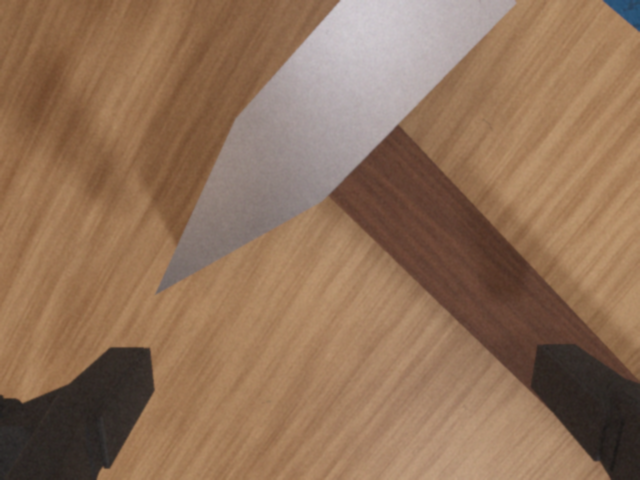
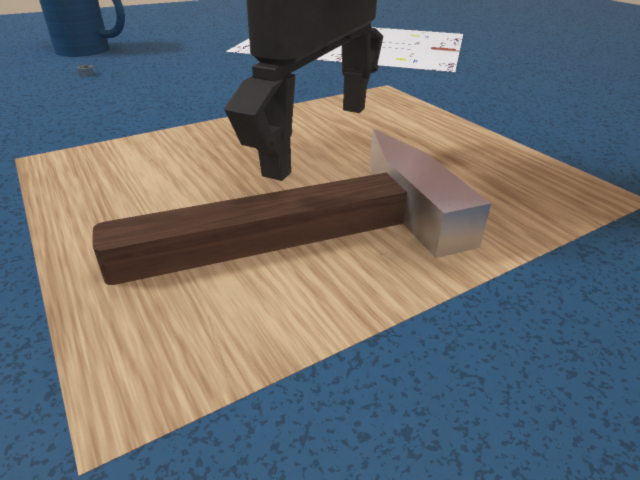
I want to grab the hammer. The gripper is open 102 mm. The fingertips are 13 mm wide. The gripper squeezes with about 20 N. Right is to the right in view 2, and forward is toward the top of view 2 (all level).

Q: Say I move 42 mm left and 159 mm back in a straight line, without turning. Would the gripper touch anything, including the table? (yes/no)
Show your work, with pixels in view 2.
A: Path of the gripper's tip: (320, 137) to (205, 311)
Height above the table: 40 mm to 40 mm
Nothing is in the way.
Answer: no
